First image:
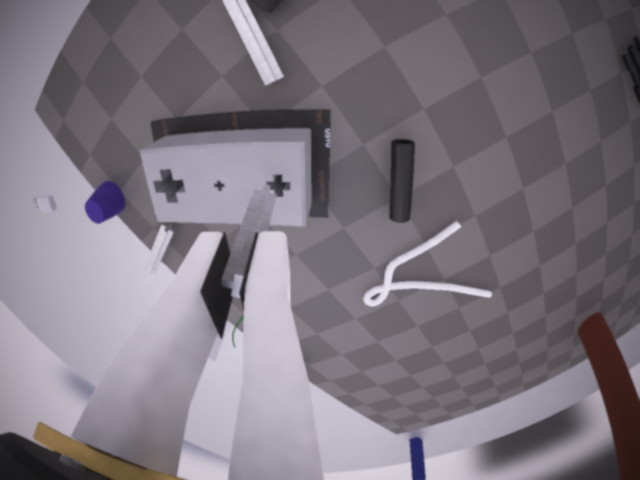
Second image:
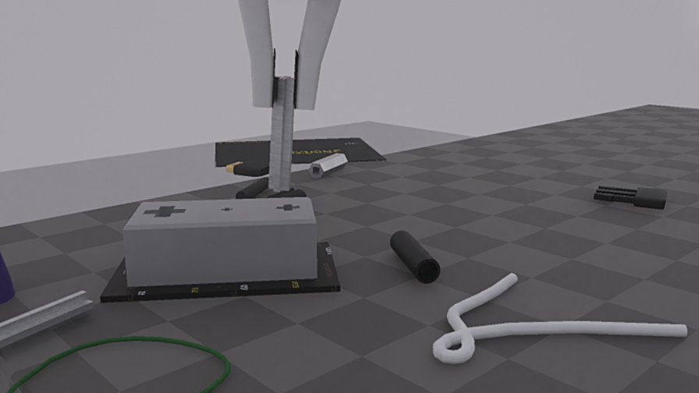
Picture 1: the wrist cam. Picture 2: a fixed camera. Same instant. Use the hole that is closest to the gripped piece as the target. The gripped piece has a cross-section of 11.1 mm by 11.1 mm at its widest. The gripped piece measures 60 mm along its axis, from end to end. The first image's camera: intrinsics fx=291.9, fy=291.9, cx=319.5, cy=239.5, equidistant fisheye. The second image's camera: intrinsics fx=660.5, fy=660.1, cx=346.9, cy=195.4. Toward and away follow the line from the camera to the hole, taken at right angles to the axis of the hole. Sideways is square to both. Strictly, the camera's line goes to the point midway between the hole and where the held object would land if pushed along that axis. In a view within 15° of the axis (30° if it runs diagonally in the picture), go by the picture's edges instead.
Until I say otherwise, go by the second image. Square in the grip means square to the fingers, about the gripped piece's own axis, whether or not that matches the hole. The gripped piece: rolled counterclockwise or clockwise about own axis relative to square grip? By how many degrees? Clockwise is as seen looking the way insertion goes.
Clockwise, 18 degrees
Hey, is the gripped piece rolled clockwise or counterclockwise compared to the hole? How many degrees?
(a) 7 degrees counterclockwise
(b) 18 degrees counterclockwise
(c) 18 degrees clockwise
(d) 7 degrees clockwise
c
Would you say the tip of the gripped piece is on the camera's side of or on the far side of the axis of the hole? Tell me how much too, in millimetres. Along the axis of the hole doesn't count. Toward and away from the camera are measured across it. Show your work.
The second image: tip at (279, 188), hole at (288, 207)
The first image: tip at (265, 194), hole at (278, 185)
Let g be the gap along the axis, d the offset away from the second image's camera, and s the offset to the right in the second image
s ≈ -4.5 mm
In the second image it looks 10.2 mm out along the axis: 0.96 g + 0.27 d = 10.2
In the first image it looks 6.6 mm out along the axis: 0.44 g - 0.8 d - 0.4 s = 6.6
Solving: g = 10.7 mm, d = -0.1 mm
Answer: Camera's side, 0.1 mm
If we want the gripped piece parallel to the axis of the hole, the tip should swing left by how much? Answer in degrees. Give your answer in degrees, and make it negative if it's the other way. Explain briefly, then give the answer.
Tip at (279, 188)
50 mm back along its center line: (283, 97)
If it were straight, that would be at (276, 96)
The difference has a component of 7.1 px right
At about 1.93 px/mm, that's 7.1 / 1.93 = 3.7 mm
Its tail end leans asin(3.7 / 50) = 4° that way, so its tip points left
Answer: -4
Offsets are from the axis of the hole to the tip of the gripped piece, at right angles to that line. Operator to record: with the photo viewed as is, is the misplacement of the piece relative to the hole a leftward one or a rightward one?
Leftward
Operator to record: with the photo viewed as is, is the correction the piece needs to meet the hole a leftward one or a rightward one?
Rightward
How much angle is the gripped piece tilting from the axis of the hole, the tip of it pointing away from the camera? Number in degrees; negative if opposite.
4
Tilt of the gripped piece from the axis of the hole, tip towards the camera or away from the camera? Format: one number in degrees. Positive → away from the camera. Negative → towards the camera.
4
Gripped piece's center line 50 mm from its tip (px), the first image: (243, 265)
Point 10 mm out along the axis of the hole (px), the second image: (287, 189)
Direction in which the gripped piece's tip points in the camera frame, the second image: [-0.08, 0.95, 0.31]
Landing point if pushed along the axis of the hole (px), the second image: (279, 207)
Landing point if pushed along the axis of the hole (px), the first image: (269, 185)
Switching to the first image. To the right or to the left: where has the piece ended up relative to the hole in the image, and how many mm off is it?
To the left, 3.9 mm
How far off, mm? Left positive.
3.9 mm
